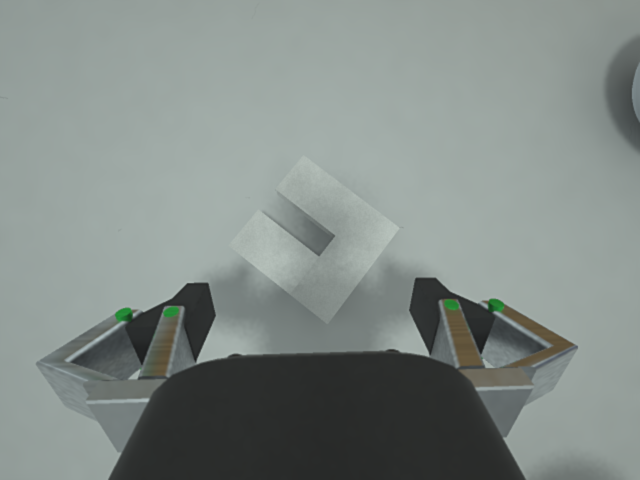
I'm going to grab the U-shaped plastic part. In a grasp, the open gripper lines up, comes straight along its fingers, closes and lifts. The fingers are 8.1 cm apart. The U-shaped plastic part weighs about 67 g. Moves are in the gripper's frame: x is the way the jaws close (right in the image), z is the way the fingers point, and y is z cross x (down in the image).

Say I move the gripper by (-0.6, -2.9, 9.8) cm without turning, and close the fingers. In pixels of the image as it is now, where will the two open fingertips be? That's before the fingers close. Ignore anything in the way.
(239, 168) and (361, 167)

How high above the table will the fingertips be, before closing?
0.9 cm

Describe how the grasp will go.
It slips out of the fingers as they lift.
